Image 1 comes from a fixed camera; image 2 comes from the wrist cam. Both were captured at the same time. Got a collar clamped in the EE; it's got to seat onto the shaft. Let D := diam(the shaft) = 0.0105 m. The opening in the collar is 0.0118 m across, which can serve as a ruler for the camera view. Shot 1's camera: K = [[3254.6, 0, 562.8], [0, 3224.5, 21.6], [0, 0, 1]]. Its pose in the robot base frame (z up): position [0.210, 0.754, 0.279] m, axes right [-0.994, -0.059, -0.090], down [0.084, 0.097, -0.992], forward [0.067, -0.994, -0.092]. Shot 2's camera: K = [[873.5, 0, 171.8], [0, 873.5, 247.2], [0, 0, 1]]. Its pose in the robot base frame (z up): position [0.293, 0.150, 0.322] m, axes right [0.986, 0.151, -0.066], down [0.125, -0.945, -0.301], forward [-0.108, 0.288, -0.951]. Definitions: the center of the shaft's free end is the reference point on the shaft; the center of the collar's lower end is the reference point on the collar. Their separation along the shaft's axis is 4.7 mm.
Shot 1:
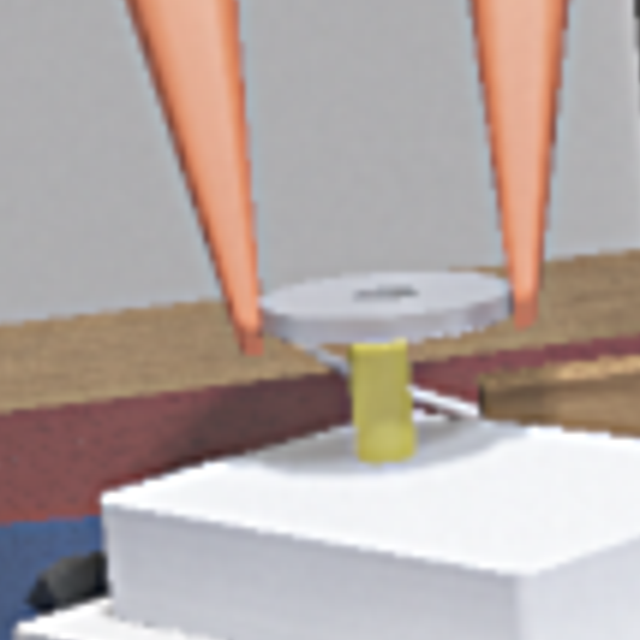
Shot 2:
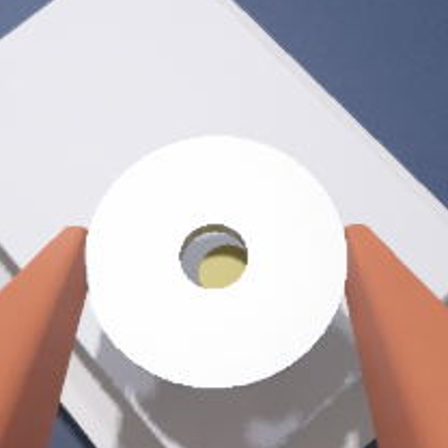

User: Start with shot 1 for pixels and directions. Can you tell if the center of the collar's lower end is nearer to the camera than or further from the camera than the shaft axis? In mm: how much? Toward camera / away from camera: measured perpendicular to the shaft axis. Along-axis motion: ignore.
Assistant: Nearer, 0.2 mm
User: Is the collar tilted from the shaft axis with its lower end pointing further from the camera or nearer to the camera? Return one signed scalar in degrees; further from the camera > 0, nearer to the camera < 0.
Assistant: 0
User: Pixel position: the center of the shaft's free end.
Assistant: (376, 346)
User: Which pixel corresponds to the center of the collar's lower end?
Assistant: (386, 319)
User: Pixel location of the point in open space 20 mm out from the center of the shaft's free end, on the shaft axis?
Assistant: (365, 235)
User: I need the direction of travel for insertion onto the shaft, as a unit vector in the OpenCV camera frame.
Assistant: [0.09, 0.99, 0.09]
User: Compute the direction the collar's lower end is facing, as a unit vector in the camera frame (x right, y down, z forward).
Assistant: [0.06, 0.99, 0.09]
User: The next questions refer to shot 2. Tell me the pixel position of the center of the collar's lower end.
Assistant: (215, 264)
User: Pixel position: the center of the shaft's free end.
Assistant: (228, 272)
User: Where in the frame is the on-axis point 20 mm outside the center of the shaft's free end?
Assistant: (227, 237)
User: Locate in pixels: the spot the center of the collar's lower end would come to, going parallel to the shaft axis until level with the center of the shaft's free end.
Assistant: (215, 271)
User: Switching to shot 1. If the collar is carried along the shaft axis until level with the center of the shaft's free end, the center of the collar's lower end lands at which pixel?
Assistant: (389, 345)
